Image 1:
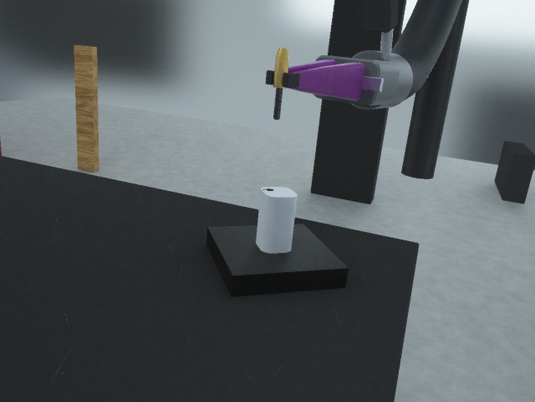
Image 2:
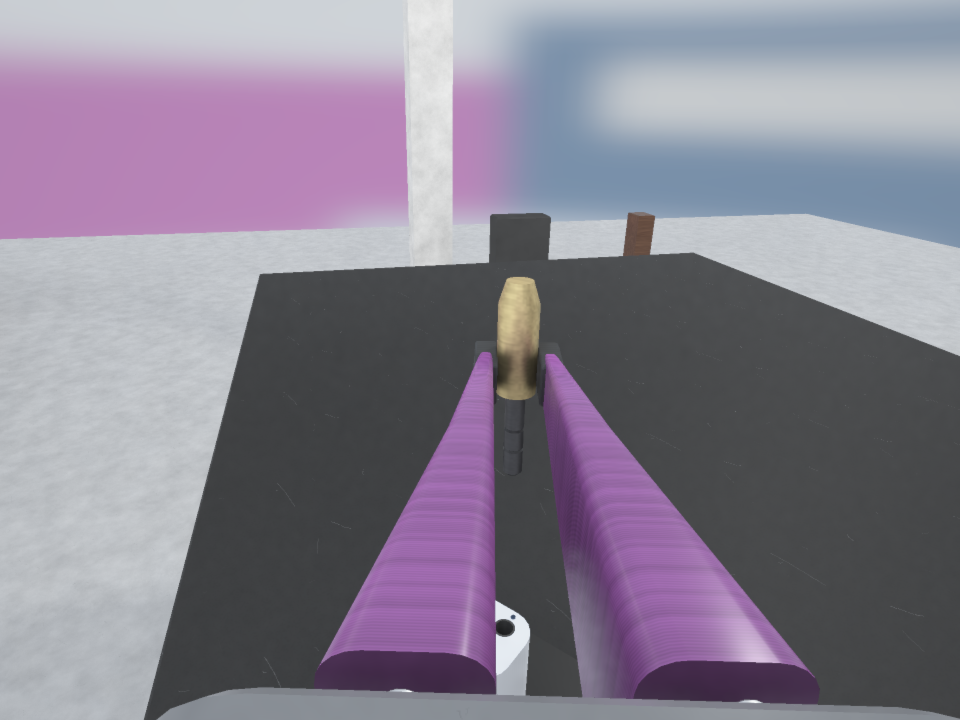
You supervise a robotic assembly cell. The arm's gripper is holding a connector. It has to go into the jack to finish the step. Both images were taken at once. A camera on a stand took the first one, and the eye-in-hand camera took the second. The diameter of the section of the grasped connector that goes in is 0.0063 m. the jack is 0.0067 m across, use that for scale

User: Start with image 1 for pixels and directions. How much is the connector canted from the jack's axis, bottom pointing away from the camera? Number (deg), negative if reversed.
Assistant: 0
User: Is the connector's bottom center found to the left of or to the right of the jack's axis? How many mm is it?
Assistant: 0 mm
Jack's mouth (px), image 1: [269, 189]
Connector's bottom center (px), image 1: [276, 119]
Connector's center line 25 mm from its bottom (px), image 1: [279, 93]
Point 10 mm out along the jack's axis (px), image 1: [270, 180]
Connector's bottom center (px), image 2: [512, 471]
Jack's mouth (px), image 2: [504, 627]
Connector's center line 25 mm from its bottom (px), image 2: [515, 405]
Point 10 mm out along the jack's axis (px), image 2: [505, 608]
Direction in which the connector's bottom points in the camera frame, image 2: [-0.01, 0.92, 0.40]
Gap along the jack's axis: 71 mm
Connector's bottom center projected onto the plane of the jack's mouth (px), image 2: [504, 627]
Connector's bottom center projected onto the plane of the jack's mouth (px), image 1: [269, 189]
